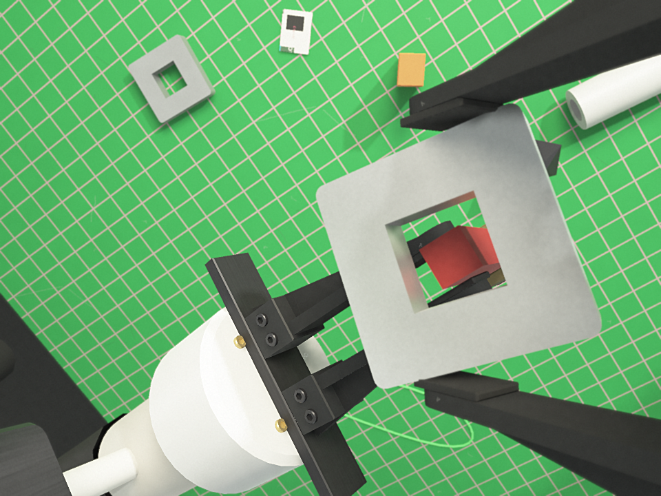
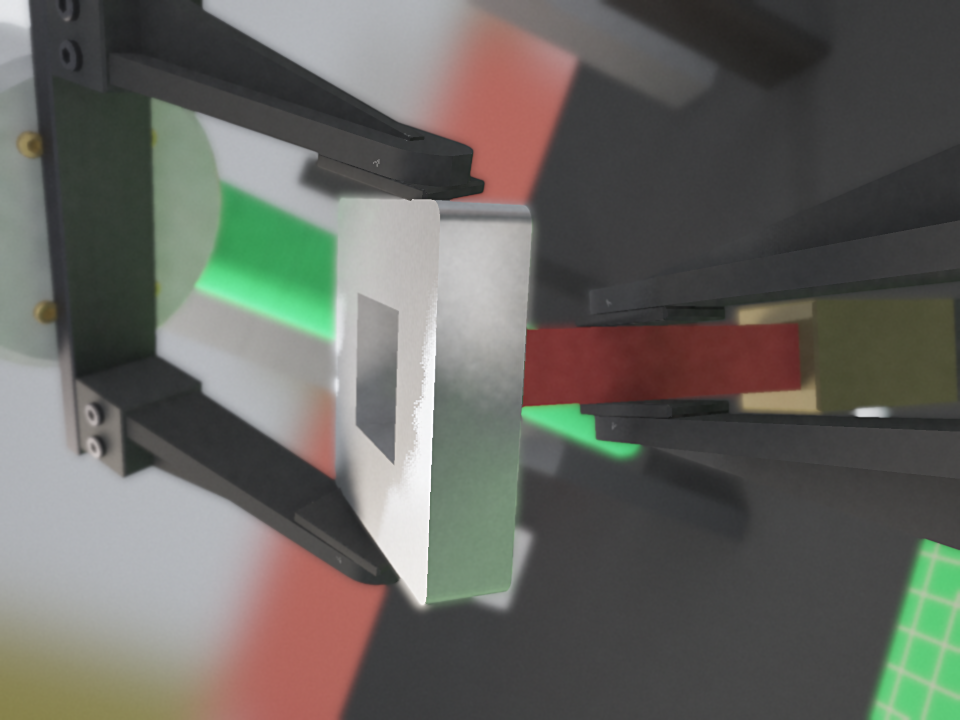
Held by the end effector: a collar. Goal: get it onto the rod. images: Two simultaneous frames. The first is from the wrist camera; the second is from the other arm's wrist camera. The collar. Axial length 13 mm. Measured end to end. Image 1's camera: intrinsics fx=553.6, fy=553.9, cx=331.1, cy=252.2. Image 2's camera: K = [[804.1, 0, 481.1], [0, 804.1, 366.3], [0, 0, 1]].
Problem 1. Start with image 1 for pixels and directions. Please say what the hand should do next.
Turn the collar 12 deg counterclockwise, as seen from its rear end. Then slide it straight on.
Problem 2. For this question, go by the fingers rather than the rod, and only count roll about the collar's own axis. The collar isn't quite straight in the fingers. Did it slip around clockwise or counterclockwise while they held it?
It slipped around counterclockwise, 16 degrees.
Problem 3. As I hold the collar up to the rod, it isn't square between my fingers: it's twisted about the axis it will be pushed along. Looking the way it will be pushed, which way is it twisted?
Counterclockwise
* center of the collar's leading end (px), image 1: (455, 252)
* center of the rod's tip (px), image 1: (450, 257)
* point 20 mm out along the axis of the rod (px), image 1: (429, 259)
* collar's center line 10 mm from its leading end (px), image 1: (445, 253)
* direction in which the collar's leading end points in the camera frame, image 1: [0.43, -0.02, 0.90]
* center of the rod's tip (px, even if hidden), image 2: (480, 369)
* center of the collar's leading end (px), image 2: (450, 370)
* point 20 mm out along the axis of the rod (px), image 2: (357, 374)
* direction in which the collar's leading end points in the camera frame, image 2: [0.92, -0.03, 0.39]
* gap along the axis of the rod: 4 mm
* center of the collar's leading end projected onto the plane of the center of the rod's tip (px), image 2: (473, 369)
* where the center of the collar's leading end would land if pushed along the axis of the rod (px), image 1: (459, 252)
